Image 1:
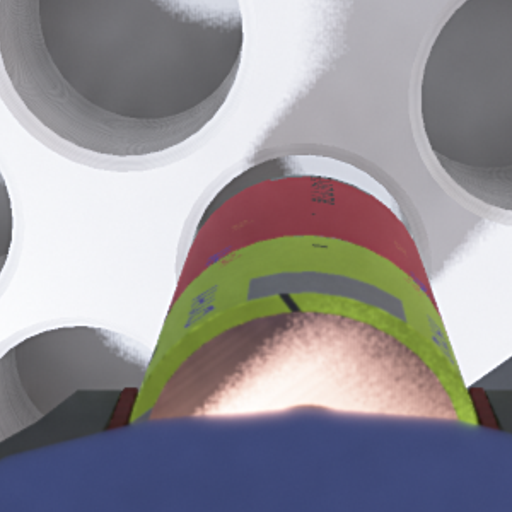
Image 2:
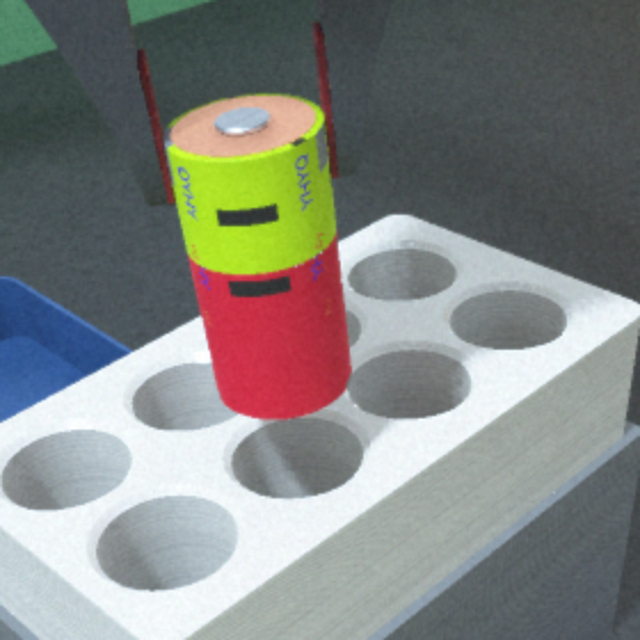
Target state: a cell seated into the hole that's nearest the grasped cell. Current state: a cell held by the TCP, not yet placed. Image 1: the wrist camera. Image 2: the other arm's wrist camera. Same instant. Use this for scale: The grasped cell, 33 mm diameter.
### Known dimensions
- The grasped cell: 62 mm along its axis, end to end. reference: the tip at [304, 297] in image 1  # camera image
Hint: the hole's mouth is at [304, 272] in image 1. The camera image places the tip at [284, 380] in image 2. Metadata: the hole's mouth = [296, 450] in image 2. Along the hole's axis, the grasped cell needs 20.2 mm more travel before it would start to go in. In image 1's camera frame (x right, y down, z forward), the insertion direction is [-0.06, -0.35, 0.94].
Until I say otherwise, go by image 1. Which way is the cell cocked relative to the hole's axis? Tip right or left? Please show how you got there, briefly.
Tip at [304, 297]
30 mm back along its center line: [304, 365]
If it were straight, that would be at [313, 365]
The difference has a component of 8.9 px left
At about 8.81 px/mm, that's 8.9 / 8.81 = 1.0 mm
Its tail end leans asin(1.0 / 30) = 2° that way, so its tip points right
Answer: right

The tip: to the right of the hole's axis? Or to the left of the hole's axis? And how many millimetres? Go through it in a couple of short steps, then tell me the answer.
Tip at [304, 297], hole at [304, 272]
Gap along the axis ≈ 20.2 mm
Pushed straight in, it lands at [299, 261]
Its miss has a component of 4.6 px left
Scale that way ≈ 6.73 px/mm
Offset = 4.6 / 6.73 = 0.7 mm
Answer: left, 0.7 mm

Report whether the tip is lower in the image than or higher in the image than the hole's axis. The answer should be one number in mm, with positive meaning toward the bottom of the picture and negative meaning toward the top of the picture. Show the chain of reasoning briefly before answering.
Tip at [304, 297], hole at [304, 272]
Gap along the axis ≈ 20.2 mm
Pushed straight in, it lands at [299, 261]
Its miss has a component of 10.9 px toward the top of the picture
Scale that way ≈ 6.59 px/mm
Offset = 10.9 / 6.59 = 1.7 mm
Answer: -1.7

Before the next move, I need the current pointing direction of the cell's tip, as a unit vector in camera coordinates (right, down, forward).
[-0.03, -0.35, 0.94]

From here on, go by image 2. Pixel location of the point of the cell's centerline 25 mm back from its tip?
[269, 286]

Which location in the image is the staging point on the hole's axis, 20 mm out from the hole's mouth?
[288, 384]

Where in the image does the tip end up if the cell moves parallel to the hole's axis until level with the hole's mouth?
[293, 447]
